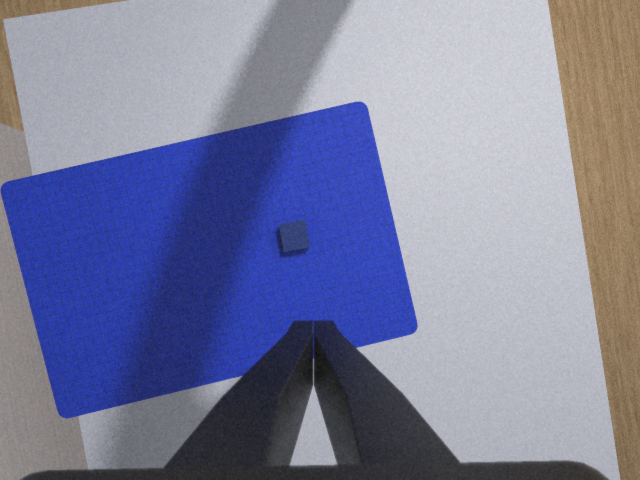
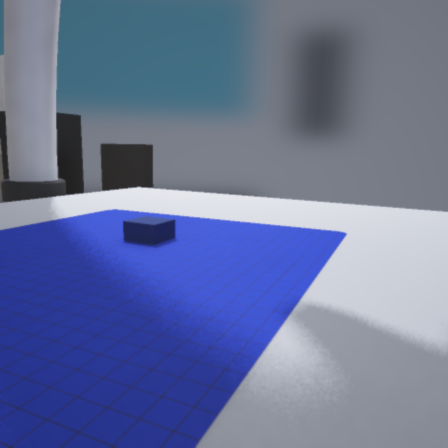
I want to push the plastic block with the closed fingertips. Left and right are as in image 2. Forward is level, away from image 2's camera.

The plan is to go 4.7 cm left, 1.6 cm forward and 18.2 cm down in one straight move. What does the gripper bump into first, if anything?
The plastic block
